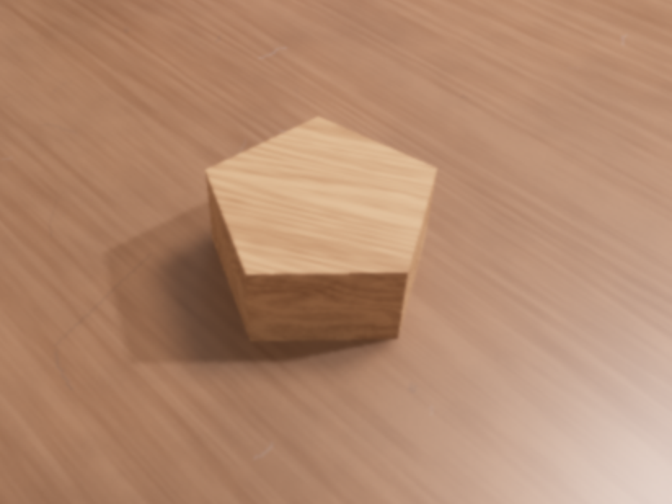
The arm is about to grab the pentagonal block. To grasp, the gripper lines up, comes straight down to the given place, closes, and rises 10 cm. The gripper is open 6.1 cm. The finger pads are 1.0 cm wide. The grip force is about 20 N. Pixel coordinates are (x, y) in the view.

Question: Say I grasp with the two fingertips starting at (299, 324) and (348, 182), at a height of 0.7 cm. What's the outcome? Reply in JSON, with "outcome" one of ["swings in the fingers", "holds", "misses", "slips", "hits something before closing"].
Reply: {"outcome": "hits something before closing"}
